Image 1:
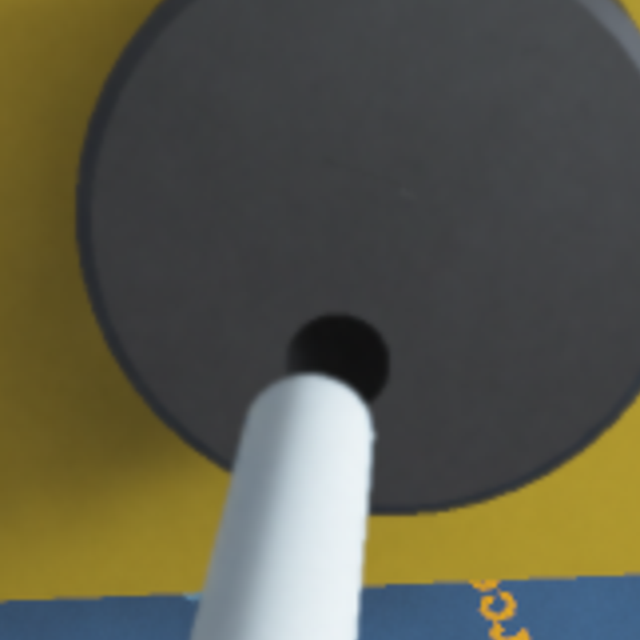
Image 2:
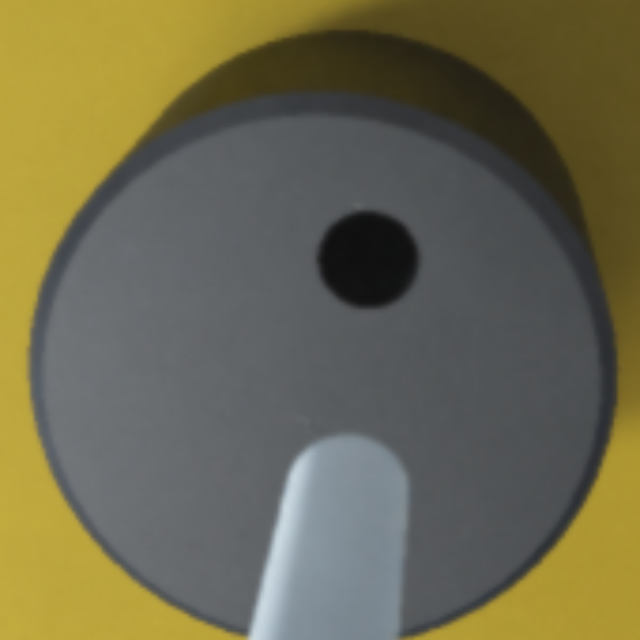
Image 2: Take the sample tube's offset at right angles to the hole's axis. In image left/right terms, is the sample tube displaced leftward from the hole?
No
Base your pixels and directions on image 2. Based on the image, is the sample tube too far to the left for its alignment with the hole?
No
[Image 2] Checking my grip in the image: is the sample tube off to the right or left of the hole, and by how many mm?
Right, 1.7 mm
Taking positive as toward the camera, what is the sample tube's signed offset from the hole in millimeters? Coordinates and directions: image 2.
-7.9 mm
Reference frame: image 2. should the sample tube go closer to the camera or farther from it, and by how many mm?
closer to the camera, 7.9 mm
